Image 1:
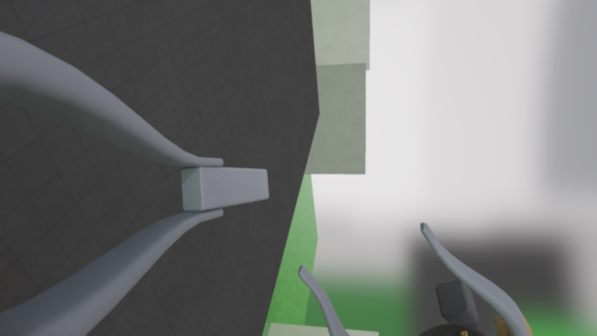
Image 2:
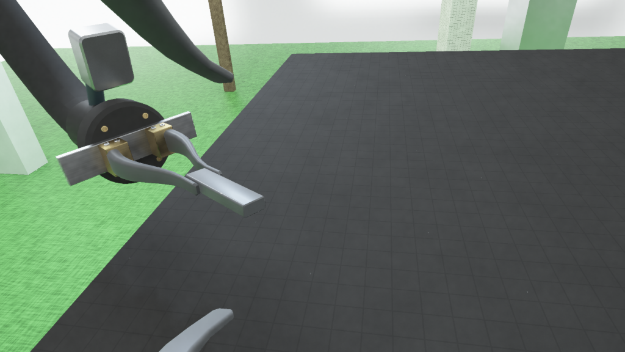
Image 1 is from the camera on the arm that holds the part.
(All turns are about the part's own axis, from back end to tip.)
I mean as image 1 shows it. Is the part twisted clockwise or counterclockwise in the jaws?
Counterclockwise

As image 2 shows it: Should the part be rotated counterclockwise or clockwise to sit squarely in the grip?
Counterclockwise
